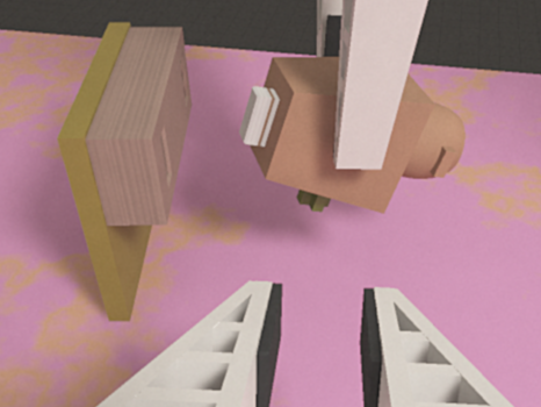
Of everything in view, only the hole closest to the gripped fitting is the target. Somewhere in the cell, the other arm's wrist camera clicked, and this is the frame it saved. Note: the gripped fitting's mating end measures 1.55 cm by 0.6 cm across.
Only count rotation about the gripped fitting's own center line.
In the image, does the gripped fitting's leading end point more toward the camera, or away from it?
Toward
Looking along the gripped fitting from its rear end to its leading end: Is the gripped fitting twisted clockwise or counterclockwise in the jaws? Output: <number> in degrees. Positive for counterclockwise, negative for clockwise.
5.5
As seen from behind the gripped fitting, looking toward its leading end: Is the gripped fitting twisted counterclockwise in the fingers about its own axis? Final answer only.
Yes
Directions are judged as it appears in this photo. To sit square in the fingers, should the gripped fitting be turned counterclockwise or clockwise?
Counterclockwise
